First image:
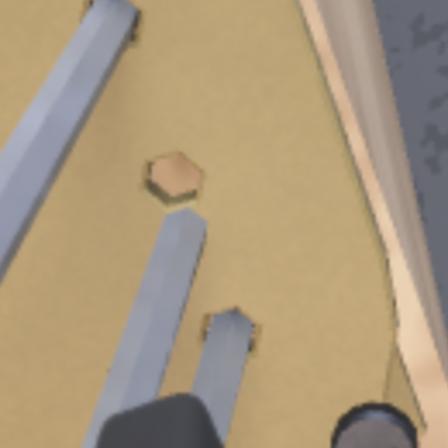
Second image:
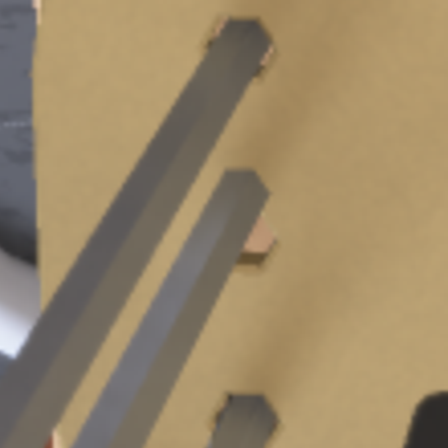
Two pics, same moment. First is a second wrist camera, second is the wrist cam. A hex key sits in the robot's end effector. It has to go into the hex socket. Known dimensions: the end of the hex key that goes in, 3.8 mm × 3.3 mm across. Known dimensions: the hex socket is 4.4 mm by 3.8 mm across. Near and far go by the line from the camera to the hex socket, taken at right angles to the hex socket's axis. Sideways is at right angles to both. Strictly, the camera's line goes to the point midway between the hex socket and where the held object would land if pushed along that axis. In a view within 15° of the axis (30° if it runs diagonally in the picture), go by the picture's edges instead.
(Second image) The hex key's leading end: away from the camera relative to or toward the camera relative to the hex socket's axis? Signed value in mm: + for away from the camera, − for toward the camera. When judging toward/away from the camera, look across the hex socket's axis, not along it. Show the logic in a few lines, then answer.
The second image: tip at [241, 192], hex socket at [241, 241]
The first image: tip at [185, 229], hex socket at [172, 182]
Let g be the gap along the axis, d the offset away from the second image's camera, and s the offset to the right in the second image
s ≈ -1.4 mm
In the second image it looks -2.8 mm out along the axis: 0.44 g + 0.9 d + 0.01 s = -2.8
In the first image it looks 3.0 mm out along the axis: 0.37 g - 0.9 d + 0.23 s = 3.0
Solving: g = 0.7 mm, d = -3.4 mm
So: -3.4

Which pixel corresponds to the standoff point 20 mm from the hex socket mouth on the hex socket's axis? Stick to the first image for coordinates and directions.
[132, 284]

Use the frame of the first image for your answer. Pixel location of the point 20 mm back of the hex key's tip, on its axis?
[148, 340]

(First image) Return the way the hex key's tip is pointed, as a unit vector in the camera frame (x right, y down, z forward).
[0.00, -0.31, 0.95]

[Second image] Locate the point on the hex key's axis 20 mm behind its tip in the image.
[174, 319]

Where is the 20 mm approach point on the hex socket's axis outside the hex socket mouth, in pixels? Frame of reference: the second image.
[175, 377]

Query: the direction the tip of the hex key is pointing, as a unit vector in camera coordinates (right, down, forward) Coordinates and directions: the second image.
[-0.01, -0.27, 0.96]

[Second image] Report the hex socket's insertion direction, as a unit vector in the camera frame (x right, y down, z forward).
[-0.01, -0.28, 0.96]

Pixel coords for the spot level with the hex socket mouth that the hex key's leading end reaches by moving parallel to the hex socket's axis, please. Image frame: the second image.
[243, 188]

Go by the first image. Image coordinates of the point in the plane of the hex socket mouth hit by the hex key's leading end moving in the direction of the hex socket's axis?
[186, 226]

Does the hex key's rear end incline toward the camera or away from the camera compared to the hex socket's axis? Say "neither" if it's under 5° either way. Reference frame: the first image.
neither
